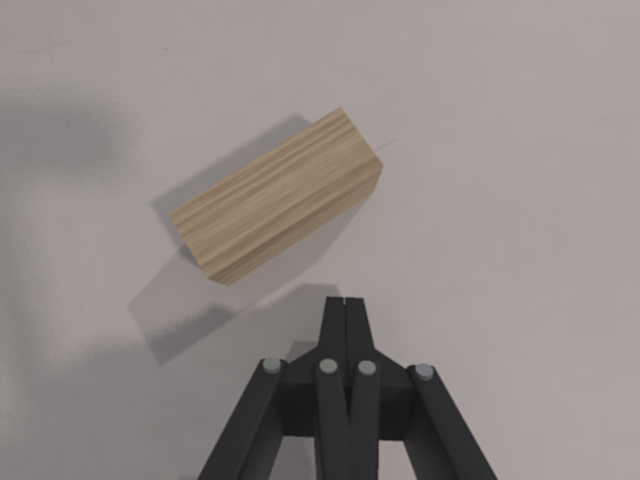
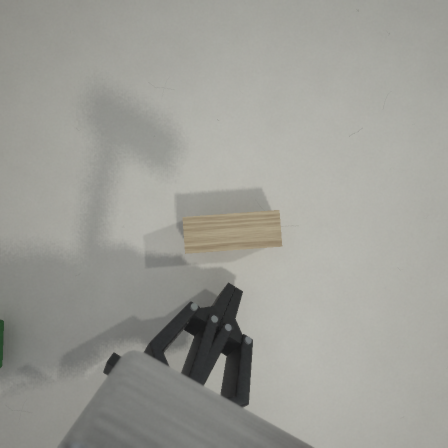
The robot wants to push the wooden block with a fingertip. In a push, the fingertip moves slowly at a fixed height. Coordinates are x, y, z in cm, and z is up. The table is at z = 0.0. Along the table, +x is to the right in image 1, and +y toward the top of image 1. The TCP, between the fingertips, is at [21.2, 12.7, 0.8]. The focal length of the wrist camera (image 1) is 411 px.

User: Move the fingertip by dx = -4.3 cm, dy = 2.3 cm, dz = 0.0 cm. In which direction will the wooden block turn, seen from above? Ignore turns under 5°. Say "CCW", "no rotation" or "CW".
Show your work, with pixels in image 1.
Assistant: The push goes from [343, 322] to [225, 258].
In image 1, it goes mostly left.
The center of mass is at [281, 201]. Projected to the push's height, it's at [282, 206].
The push's line passes below the center of mass.
Pushing left, below the center of mass, turns it clockwise.
Answer: CW

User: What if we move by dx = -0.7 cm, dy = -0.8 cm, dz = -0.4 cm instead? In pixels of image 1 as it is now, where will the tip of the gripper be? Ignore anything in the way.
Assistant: [323, 344]

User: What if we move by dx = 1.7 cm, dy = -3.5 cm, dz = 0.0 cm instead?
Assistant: [395, 428]

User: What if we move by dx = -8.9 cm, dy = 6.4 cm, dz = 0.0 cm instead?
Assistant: [111, 154]

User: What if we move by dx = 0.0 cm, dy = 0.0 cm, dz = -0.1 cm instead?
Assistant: [343, 322]
